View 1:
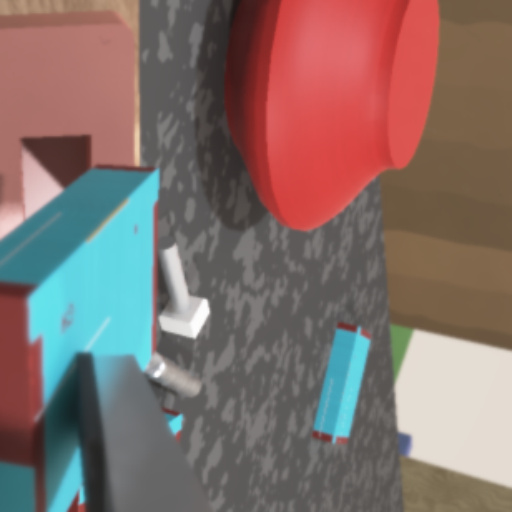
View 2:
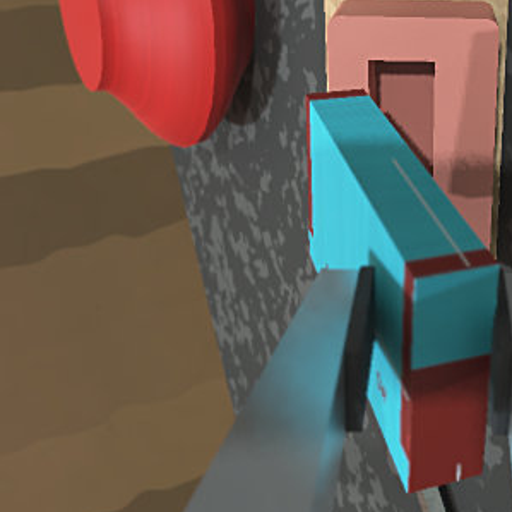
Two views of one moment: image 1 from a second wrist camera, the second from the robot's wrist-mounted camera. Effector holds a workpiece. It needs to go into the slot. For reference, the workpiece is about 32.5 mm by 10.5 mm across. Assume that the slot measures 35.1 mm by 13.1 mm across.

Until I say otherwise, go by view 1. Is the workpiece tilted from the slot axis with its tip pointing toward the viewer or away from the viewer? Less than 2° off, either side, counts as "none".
Away
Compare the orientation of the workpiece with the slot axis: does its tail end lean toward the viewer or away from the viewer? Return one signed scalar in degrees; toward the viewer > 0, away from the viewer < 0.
7
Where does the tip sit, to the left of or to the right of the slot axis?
Right
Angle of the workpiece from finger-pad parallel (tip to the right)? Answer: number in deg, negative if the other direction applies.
20
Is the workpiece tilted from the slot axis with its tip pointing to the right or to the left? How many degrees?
20° right
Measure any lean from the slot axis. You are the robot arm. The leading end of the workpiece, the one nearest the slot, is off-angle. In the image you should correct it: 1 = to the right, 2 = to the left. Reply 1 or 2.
2
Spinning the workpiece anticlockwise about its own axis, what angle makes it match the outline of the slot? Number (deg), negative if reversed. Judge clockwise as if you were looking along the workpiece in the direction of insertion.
1
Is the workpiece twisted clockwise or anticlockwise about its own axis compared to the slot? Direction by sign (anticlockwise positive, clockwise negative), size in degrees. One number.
-1
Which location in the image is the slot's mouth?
(58, 226)
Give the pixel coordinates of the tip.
(127, 258)
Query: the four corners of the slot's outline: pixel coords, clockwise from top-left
(18, 137), (91, 134), (95, 308), (27, 311)
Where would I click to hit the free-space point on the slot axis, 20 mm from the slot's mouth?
(61, 268)
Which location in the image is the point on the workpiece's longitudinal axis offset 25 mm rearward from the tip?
(83, 311)
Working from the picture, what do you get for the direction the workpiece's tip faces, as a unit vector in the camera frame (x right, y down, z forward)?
[0.34, -0.26, 0.90]
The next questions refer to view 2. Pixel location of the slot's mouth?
(401, 144)
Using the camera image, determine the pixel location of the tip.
(335, 173)
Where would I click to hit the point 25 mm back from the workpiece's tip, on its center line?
(372, 240)
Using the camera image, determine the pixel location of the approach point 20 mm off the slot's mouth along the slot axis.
(395, 183)
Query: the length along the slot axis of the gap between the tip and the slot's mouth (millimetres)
16.3
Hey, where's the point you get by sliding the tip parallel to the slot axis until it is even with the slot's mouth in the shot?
(345, 142)
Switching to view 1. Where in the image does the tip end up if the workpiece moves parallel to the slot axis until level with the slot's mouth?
(118, 224)
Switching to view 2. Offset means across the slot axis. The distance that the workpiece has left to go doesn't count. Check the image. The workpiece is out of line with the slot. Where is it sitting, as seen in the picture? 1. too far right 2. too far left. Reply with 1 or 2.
2
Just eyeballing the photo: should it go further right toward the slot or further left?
It should go further right.
